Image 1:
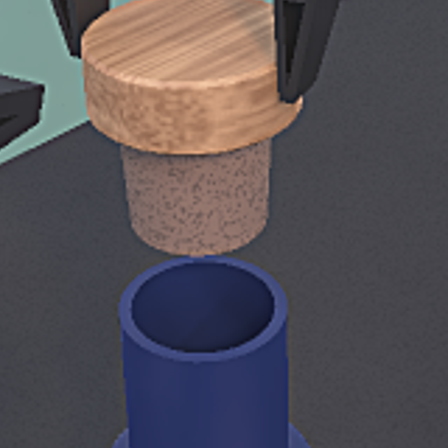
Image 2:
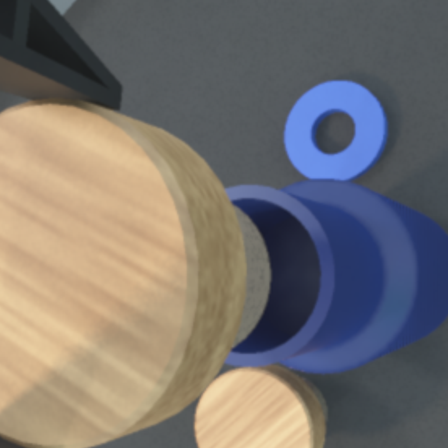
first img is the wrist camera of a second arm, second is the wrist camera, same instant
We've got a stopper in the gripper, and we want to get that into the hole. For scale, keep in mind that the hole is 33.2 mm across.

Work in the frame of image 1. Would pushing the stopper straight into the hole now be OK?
Yes. It's lined up and straight, so guide it straight in.
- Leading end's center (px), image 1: x=198, y=215
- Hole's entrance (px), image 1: x=202, y=305
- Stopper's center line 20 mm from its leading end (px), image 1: x=195, y=136
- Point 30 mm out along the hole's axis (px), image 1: x=198, y=194
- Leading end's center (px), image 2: x=192, y=276
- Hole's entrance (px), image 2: x=244, y=276
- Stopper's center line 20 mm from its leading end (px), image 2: x=135, y=276
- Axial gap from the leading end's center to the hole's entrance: 24.6 mm
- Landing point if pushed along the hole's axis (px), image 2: x=244, y=276
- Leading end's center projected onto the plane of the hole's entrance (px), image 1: x=202, y=305
